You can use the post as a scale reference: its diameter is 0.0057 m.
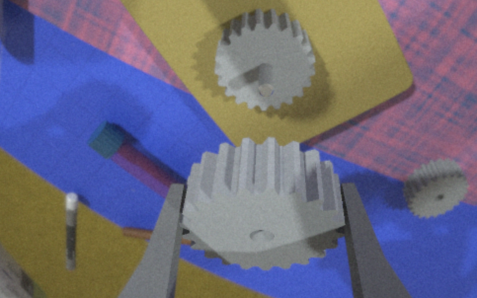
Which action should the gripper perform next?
Swing the held piece's rear end 2° right and 5° toward the camera, pivoting on its leading end. Shift the held piece 1.8 mm right. Then slide it straight on.
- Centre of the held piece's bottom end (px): [263, 188]
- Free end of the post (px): [266, 91]
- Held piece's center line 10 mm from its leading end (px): [262, 220]
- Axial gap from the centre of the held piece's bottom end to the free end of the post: 46.1 mm
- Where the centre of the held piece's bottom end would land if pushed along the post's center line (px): [261, 92]
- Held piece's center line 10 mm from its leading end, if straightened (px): [264, 217]
